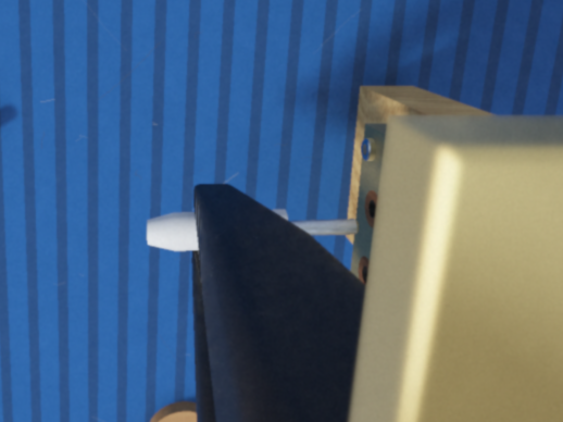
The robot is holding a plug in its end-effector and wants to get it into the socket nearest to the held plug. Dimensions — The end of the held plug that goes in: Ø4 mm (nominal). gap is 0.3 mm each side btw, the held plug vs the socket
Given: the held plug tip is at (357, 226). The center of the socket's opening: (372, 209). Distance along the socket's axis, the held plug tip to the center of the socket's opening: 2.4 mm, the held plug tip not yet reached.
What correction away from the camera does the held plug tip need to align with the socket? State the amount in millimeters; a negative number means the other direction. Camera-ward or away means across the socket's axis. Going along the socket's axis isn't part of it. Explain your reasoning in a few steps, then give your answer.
Tip at (357, 226), socket at (372, 209)
Gap along the axis ≈ 2.4 mm
Pushed straight in, it lands at (366, 226)
Its miss has a component of 7.1 px farther from the camera
Scale that way ≈ 1.6 px/mm
Offset = 7.1 / 1.6 = 4.4 mm
Answer: -4.4
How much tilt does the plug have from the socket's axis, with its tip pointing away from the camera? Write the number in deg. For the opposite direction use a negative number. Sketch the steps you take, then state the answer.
If it were straight, the plug would be seen about 69° from end-on
It's seen about 74° from end-on
Its back end leans 74 - 69 = 5° farther from the camera, so its tip points closer to the camera
Answer: -5
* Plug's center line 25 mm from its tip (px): (258, 229)
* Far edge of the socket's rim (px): (368, 209)
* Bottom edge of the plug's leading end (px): (357, 232)
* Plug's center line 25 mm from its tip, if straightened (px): (259, 226)
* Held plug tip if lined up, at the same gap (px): (362, 209)
